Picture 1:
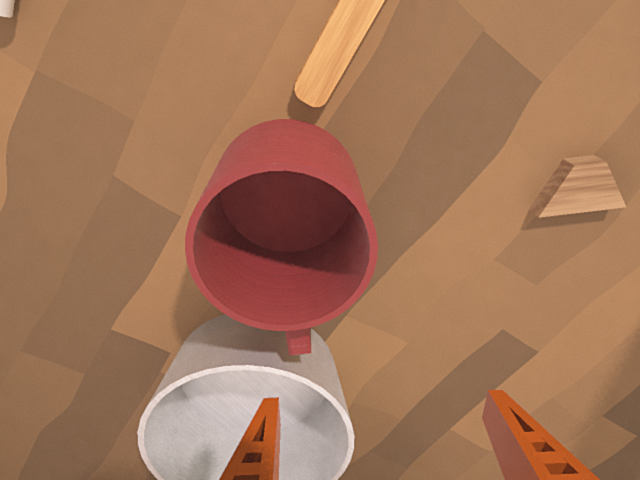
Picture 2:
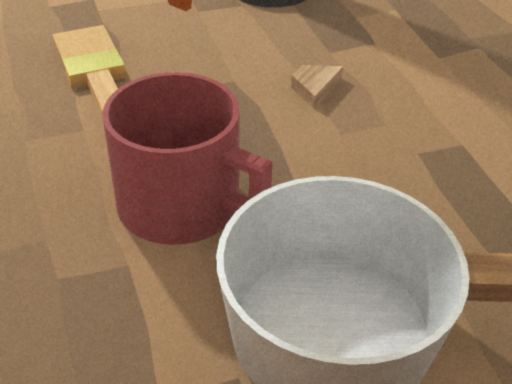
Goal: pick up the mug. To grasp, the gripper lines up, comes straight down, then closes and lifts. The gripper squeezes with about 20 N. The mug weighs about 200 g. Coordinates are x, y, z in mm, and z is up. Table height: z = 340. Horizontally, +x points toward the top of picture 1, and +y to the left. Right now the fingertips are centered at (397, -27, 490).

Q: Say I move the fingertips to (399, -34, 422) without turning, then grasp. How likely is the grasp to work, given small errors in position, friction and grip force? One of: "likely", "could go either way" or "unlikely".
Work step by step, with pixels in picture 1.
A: Open fingertips: (303, 283) and (446, 279)
Their height above the table: 82 mm
Way in: clear.
Between the pads: nothing. They close 6 mm short of it.
Answer: unlikely
